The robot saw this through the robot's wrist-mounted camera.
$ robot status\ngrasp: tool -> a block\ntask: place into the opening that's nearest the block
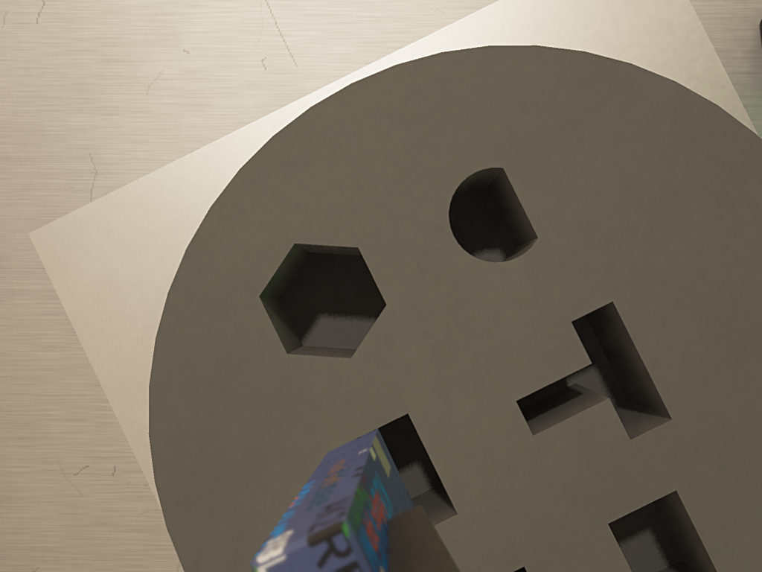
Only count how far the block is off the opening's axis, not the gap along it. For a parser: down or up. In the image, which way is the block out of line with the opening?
up
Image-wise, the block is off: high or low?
High
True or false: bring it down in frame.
True
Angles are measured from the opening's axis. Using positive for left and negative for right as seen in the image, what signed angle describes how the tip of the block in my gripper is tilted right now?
-2°
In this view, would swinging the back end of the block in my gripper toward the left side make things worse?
Yes
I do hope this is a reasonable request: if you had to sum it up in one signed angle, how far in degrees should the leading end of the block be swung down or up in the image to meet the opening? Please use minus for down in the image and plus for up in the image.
+2°
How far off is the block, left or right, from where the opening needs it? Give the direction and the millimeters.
6.6 mm left
